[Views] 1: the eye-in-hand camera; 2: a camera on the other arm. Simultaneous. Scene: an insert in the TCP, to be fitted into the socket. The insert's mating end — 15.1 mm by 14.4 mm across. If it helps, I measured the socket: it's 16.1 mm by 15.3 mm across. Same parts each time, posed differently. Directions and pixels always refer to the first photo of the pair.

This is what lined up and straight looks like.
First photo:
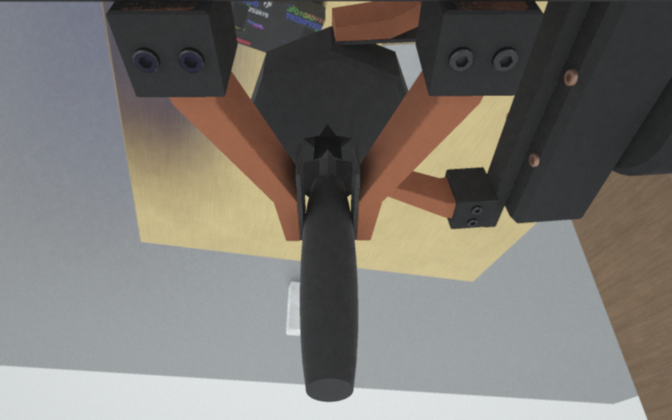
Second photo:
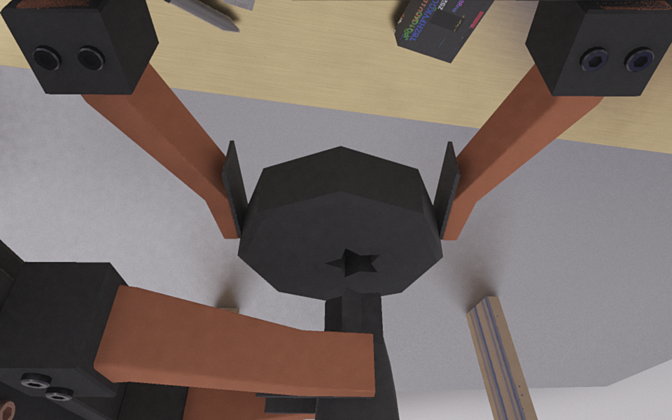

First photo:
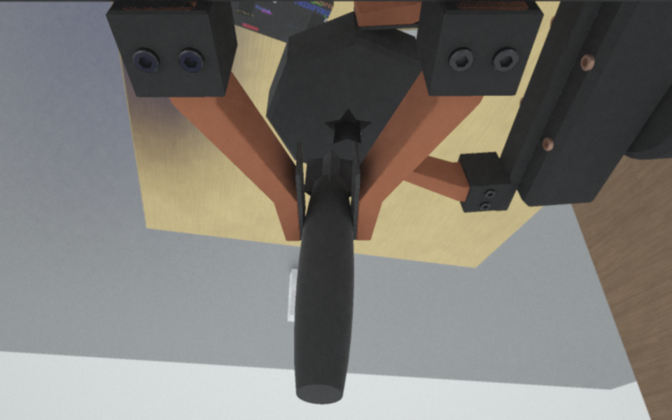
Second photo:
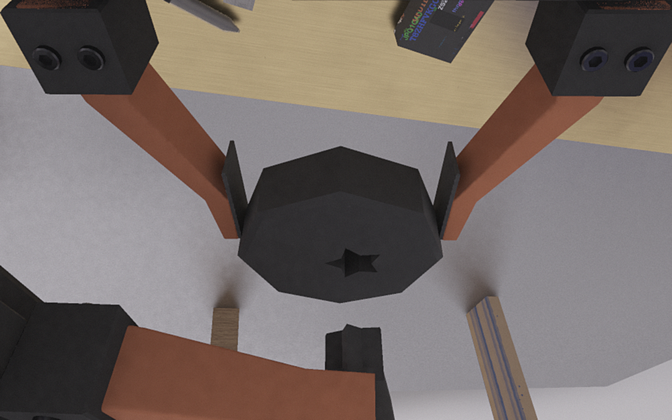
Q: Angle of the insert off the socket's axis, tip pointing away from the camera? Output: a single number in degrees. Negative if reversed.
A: -0.9
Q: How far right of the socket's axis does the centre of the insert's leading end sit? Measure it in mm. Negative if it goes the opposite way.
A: -5.6
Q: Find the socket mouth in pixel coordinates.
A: x=347, y=128
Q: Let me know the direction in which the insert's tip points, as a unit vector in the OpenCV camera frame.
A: [0.03, -0.78, 0.63]
